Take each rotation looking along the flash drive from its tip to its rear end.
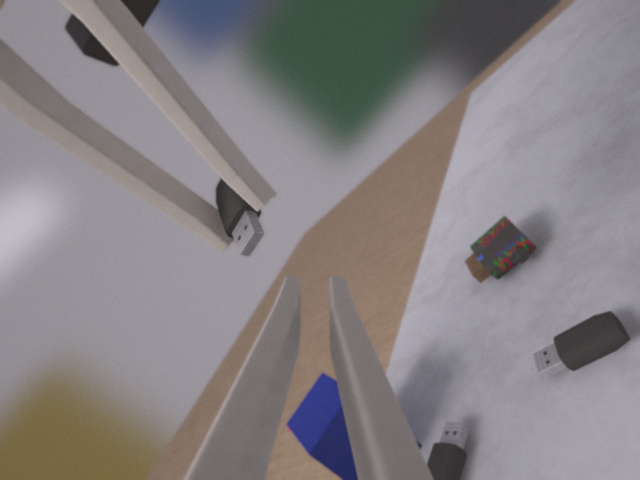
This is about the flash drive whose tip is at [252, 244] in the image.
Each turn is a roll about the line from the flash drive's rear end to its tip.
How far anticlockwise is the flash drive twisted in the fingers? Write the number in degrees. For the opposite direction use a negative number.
+10
